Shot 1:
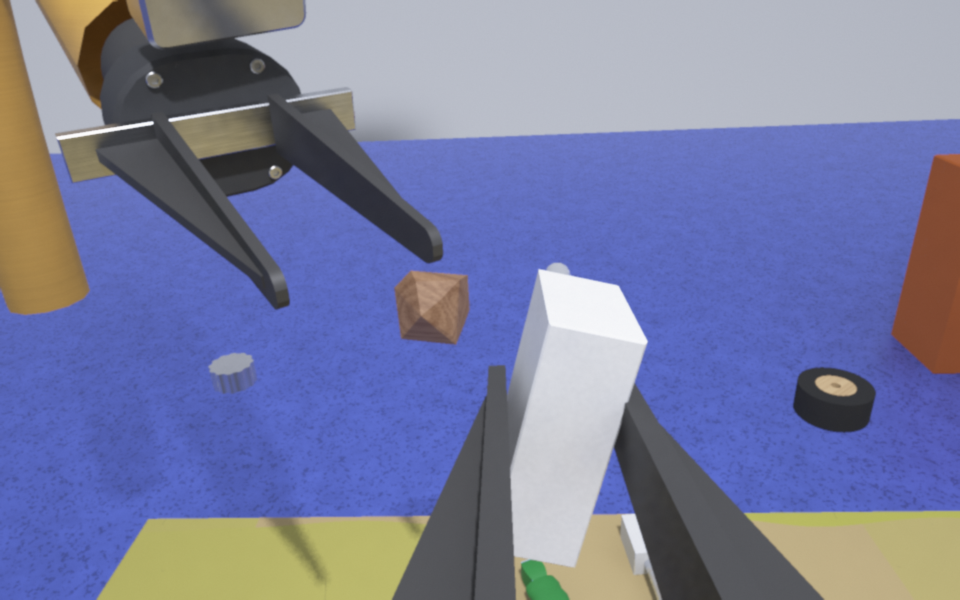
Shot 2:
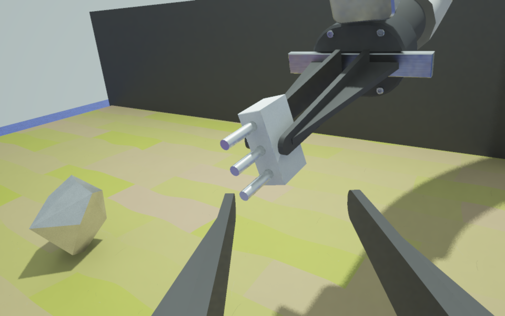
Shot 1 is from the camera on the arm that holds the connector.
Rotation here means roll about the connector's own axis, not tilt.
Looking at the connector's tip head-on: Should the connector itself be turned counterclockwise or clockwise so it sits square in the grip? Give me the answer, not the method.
Clockwise
